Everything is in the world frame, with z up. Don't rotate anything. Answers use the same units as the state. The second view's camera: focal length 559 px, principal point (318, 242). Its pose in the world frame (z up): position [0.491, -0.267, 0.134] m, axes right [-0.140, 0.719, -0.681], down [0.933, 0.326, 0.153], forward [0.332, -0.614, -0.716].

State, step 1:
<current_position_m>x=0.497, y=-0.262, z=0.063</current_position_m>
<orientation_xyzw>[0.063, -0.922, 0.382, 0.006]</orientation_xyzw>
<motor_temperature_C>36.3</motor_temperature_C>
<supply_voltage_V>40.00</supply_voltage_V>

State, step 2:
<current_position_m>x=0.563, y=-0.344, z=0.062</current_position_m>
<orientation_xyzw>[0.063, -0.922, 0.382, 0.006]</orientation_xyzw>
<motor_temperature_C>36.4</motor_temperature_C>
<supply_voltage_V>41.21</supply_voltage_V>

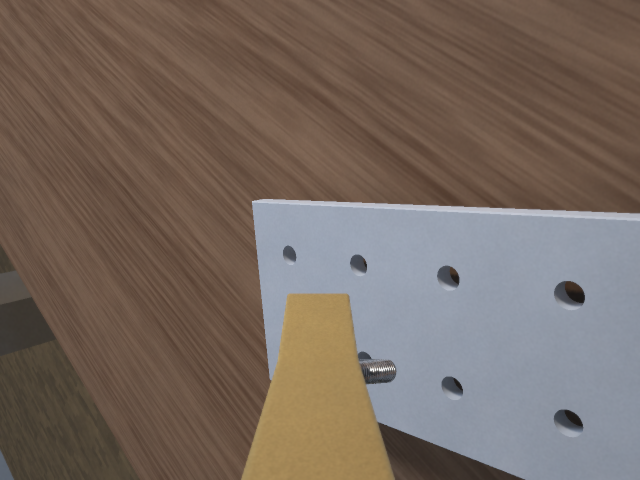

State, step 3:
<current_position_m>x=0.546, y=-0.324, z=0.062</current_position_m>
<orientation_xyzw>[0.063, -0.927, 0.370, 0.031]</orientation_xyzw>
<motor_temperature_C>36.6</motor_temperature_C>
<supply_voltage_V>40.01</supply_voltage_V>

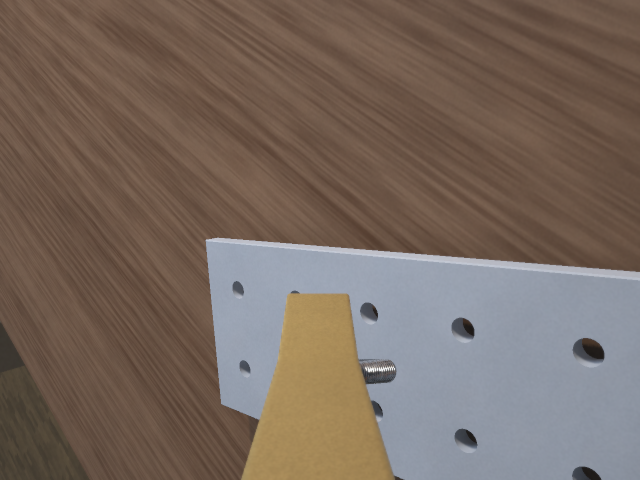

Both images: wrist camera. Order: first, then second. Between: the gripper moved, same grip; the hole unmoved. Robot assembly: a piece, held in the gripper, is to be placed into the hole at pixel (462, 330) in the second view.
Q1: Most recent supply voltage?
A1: 40.01 V

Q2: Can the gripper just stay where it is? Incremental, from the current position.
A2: x=0.000, y=0.000, z=0.000

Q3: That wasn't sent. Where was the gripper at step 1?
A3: x=0.497, y=-0.262, z=0.063
